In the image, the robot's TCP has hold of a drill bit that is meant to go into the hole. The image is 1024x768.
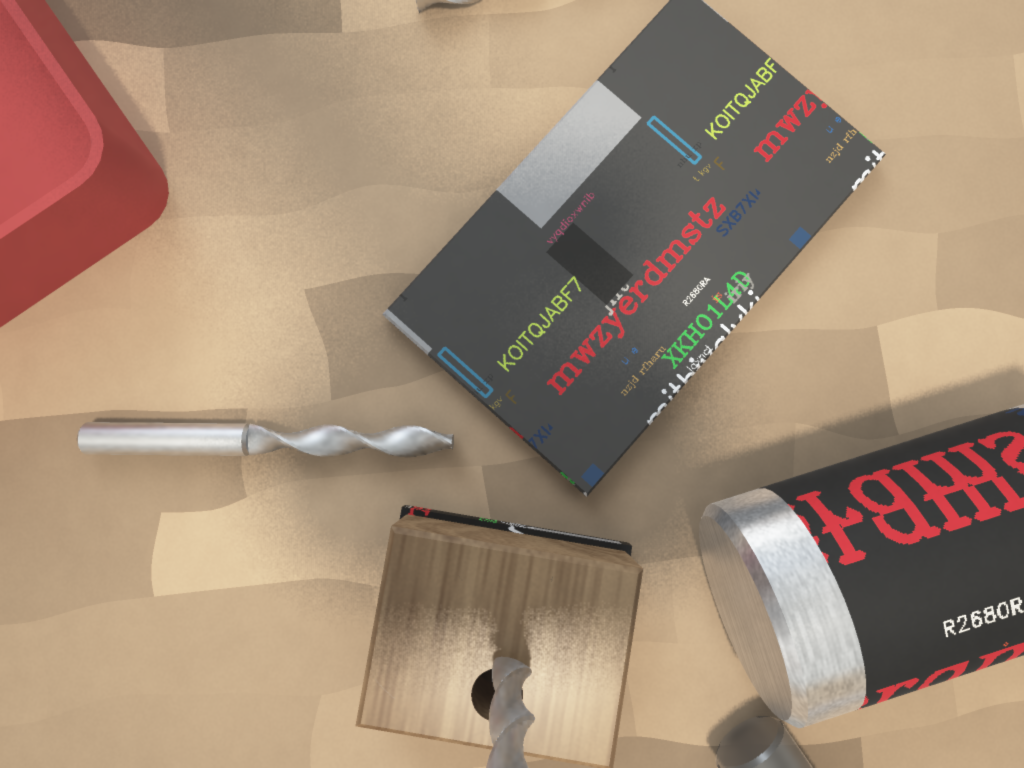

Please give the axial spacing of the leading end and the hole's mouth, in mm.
2
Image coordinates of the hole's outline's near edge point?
[497, 668]
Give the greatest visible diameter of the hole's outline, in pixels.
54
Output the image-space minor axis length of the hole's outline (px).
52
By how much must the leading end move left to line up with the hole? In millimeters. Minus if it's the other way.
3
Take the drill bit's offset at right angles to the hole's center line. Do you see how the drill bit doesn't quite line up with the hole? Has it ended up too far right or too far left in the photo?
It's ended up too far right.
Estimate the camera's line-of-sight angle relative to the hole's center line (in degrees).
19
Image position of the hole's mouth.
[497, 694]
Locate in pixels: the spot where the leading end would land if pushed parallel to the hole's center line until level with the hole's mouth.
[511, 663]
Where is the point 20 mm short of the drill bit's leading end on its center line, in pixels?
[512, 715]
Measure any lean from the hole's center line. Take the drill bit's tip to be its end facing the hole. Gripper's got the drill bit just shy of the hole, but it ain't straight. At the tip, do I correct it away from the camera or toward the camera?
Away
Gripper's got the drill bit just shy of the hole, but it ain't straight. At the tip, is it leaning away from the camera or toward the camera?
Toward
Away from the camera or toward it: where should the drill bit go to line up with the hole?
Away from it
